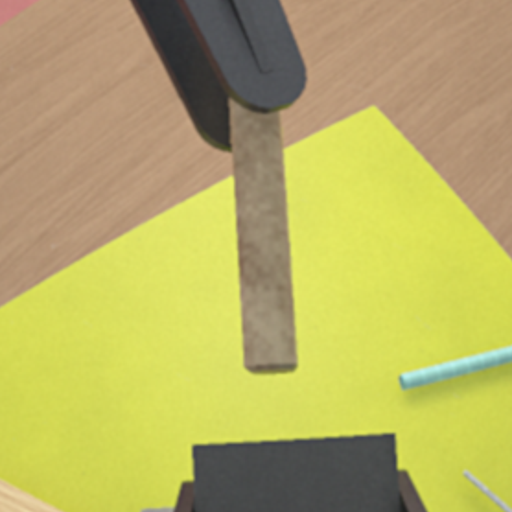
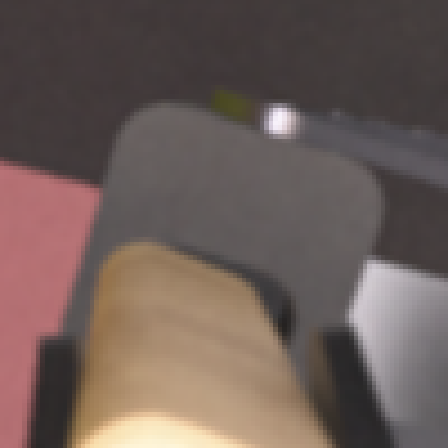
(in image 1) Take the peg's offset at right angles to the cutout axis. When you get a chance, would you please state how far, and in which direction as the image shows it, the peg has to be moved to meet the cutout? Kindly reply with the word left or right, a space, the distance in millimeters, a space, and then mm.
left 2 mm
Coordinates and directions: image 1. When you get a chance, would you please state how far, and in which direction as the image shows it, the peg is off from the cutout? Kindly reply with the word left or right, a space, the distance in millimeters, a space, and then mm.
right 2 mm
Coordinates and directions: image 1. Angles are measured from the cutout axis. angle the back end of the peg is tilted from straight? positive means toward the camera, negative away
+4°
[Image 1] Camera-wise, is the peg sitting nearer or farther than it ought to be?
farther
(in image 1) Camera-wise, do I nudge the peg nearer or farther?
nearer
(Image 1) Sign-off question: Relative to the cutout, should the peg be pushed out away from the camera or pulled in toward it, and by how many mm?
In toward the camera, 4 mm
